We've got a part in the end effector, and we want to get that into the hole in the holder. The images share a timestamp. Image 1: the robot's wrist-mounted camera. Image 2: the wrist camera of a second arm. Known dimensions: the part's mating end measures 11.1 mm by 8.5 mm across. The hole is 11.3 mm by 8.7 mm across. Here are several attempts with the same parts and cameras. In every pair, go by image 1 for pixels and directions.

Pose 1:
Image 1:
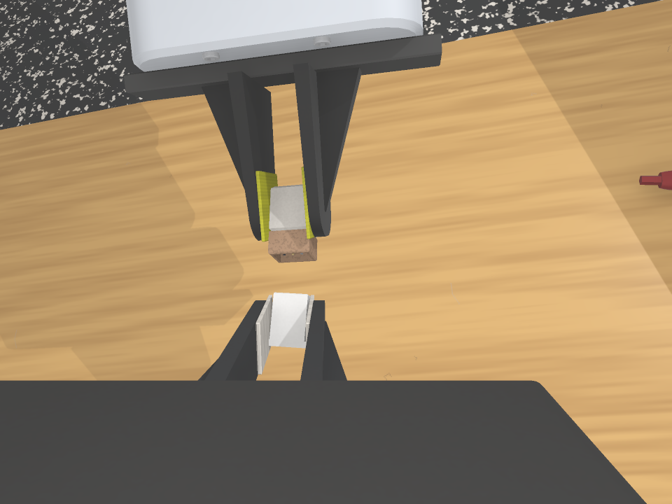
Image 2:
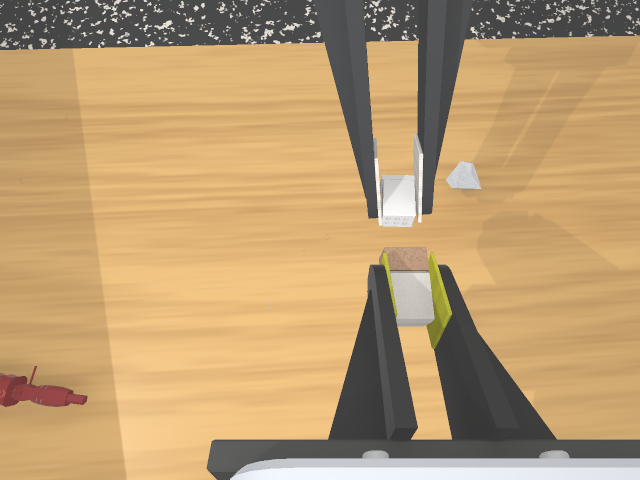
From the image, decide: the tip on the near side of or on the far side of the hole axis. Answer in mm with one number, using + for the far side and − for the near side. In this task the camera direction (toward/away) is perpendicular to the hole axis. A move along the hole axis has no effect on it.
1.5
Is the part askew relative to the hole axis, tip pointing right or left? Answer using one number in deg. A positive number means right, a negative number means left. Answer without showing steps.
3.2
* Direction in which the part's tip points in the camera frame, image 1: [0.07, -0.98, 0.20]
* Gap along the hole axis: 12.1 mm

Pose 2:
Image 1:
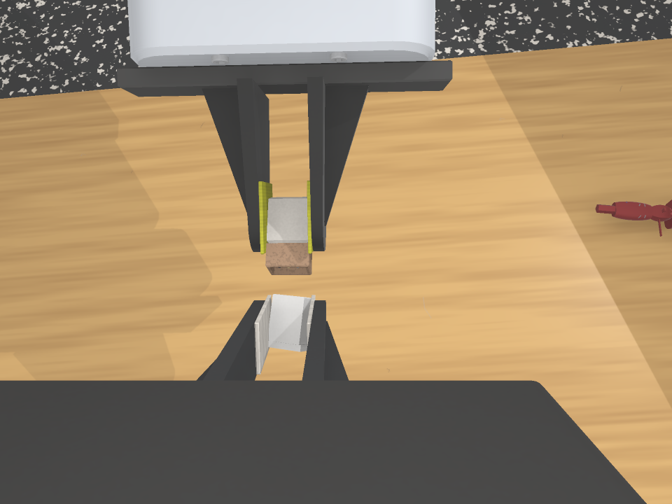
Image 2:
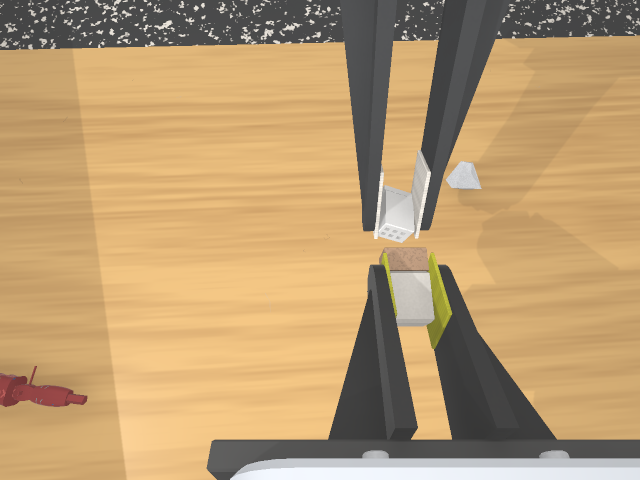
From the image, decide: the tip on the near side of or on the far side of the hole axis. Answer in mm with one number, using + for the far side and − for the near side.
2.3
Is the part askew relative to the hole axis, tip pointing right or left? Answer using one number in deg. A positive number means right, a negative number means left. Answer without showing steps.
4.9
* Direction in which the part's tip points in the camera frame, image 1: [0.10, -0.99, 0.10]
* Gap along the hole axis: 7.7 mm

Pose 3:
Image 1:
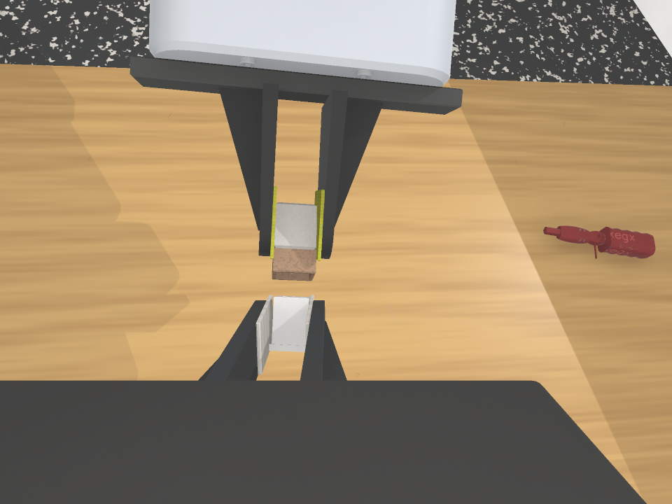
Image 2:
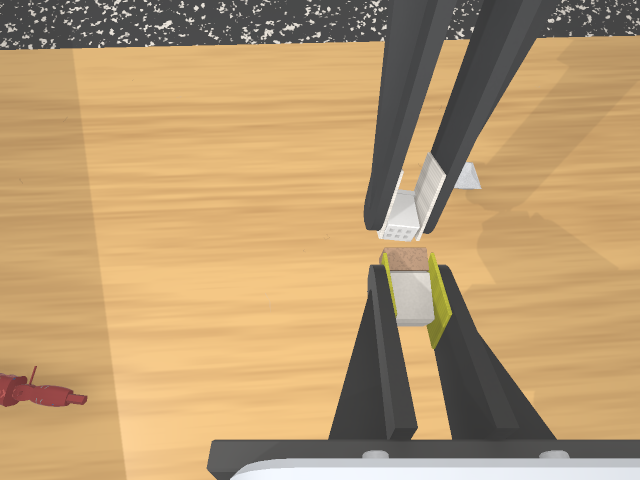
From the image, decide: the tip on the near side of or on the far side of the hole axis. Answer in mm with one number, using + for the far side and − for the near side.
0.0
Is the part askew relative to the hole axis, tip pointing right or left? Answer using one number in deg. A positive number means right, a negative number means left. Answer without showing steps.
1.1
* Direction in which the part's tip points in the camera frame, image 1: [0.04, -1.00, 0.05]
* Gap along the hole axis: 6.8 mm

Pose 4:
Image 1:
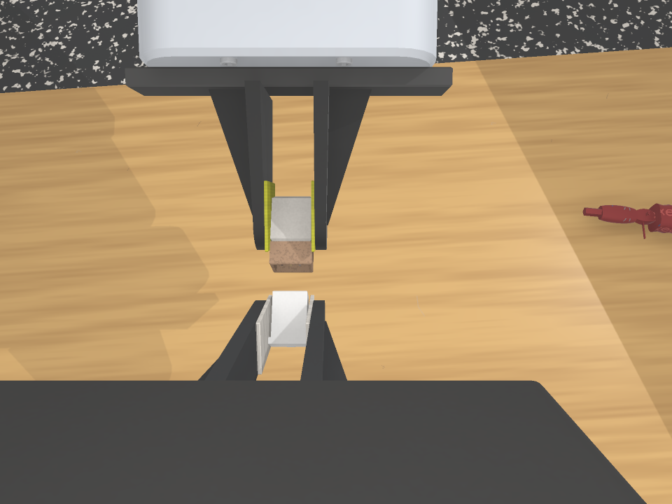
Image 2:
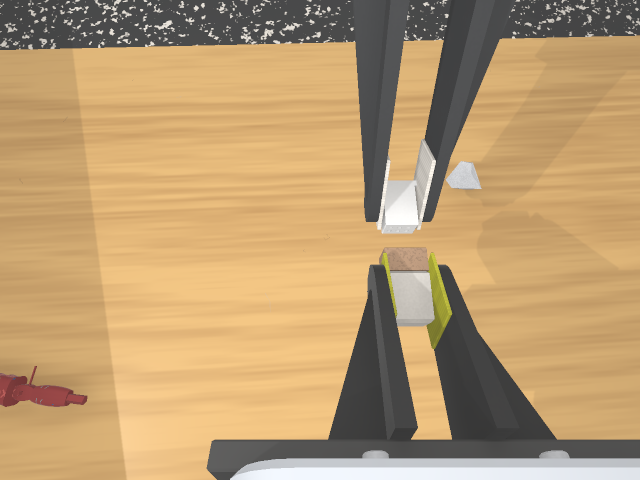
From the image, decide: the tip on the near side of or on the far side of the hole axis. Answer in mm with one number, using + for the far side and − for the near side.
0.0
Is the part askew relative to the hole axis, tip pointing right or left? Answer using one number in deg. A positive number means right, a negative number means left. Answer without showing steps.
0.0
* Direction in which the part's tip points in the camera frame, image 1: [0.00, -0.95, 0.30]
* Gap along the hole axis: 8.4 mm

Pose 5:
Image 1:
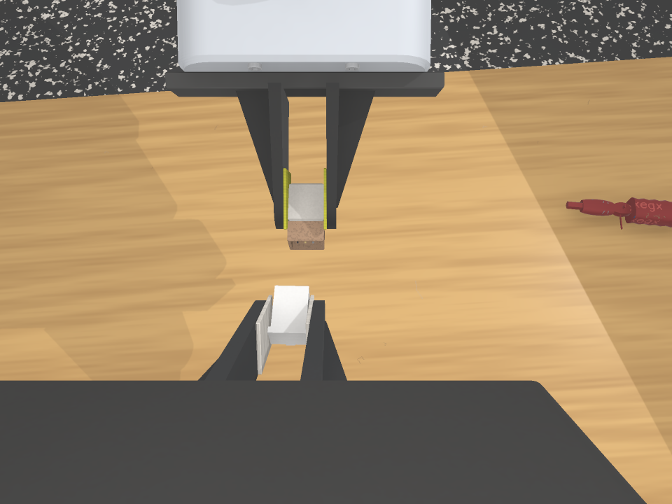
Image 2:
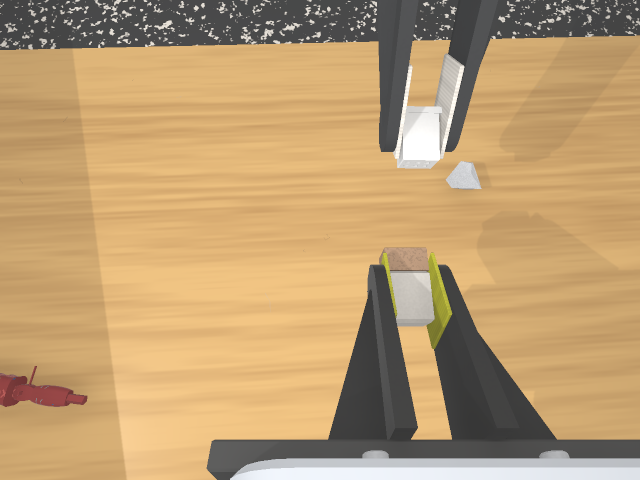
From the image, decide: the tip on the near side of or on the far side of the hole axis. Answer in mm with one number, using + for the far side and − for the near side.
-18.0
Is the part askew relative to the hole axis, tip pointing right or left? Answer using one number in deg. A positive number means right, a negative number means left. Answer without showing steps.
2.3
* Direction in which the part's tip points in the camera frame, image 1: [0.02, -0.84, 0.55]
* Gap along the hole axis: 22.9 mm

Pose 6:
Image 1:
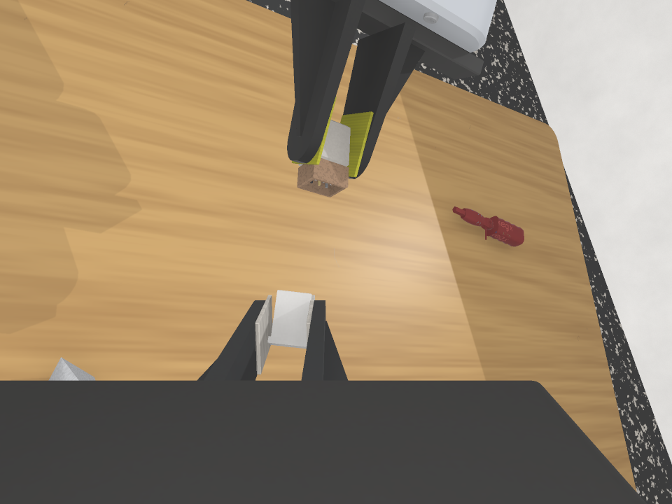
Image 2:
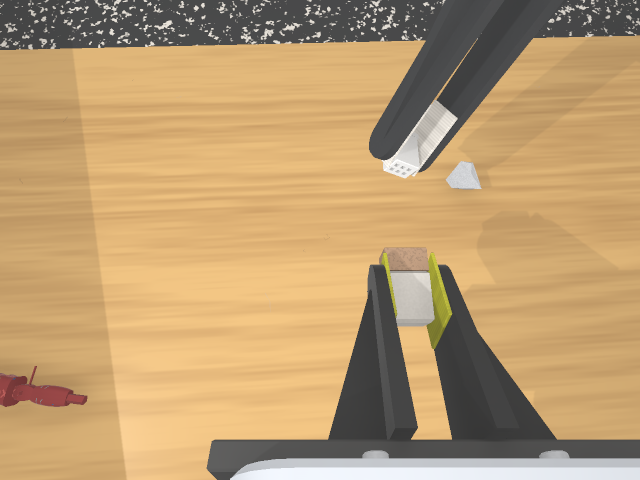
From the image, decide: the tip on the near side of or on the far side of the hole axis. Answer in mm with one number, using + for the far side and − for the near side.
3.7
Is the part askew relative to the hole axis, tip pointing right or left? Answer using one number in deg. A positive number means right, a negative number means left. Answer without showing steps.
3.2
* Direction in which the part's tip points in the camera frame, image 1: [0.10, -0.96, 0.26]
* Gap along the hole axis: 36.4 mm
